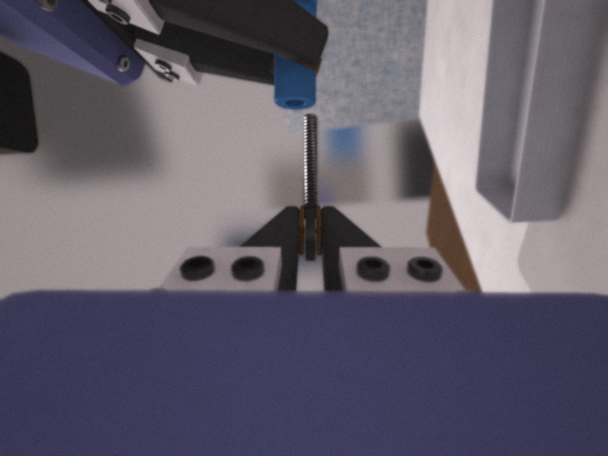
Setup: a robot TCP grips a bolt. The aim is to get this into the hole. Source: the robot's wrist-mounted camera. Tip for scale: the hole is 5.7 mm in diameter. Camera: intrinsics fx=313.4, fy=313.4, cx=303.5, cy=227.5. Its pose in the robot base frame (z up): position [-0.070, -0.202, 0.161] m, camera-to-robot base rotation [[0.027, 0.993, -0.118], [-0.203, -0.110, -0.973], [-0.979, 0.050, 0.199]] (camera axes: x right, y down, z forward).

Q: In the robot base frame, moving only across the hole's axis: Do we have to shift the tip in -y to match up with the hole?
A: No

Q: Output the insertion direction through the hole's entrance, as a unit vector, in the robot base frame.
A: [-0.98, 0.16, -0.07]

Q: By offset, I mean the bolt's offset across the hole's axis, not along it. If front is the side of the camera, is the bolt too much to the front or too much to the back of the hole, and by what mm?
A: Too much to the back, 10.4 mm.

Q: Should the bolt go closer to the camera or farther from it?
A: Closer

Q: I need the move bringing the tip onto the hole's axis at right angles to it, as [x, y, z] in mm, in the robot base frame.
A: [1.6, 11.1, 2.7]

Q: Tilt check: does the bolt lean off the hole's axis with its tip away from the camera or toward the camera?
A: Away

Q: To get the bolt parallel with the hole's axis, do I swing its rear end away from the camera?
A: Yes

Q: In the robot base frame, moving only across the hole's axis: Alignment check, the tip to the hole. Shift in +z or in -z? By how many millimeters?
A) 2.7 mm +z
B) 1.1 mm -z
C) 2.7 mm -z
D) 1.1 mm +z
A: A

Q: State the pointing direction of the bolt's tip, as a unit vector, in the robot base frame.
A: [-1.00, -0.10, -0.01]

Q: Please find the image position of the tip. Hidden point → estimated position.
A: (310, 117)

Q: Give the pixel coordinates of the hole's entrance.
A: (295, 103)

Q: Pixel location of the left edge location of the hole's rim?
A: (285, 103)

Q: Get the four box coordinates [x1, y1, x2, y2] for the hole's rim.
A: [285, 100, 304, 106]

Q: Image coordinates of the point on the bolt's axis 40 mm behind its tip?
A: (310, 236)

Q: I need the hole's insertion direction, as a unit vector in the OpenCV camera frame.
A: [0.01, -1.00, -0.05]

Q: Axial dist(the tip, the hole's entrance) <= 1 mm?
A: Yes

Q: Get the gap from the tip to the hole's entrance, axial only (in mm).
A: 0.9 mm

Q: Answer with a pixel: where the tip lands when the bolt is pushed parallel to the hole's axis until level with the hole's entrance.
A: (310, 114)

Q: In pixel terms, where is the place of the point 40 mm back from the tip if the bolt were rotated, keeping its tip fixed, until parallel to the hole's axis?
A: (309, 237)
